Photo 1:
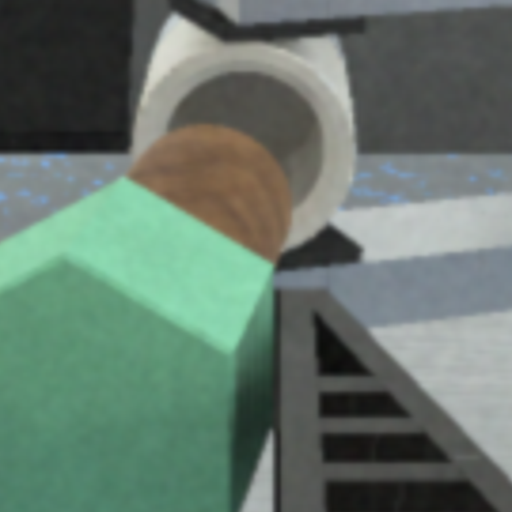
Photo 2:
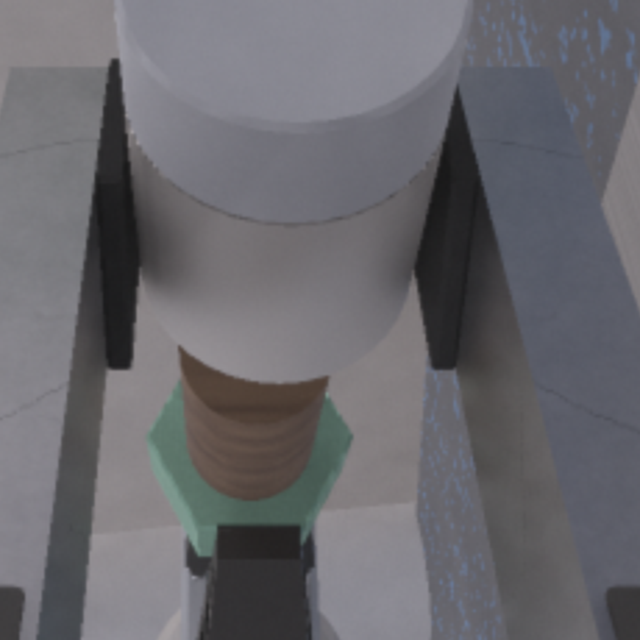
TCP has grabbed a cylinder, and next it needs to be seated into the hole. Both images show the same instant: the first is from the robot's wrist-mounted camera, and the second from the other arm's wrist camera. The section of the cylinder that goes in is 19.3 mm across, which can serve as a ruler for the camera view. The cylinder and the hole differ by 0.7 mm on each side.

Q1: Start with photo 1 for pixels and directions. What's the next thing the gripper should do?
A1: Swing the cylinder's tail end 8° to the right, pivoting on its tip. Move the cylinder 4 mm to the right and 1 mm toward the bottom of the picture. Then guide it straight in.
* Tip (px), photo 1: (208,206)
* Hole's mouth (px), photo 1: (243,153)
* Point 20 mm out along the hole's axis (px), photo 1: (241,196)
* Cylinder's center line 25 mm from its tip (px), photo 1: (167,274)
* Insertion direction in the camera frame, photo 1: [0.00, -0.30, 0.95]
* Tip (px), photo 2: (256,346)
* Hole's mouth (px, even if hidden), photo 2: (275,257)
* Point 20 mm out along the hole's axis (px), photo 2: (270,340)
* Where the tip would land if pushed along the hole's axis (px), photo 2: (261,227)
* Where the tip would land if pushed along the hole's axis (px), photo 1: (215,142)
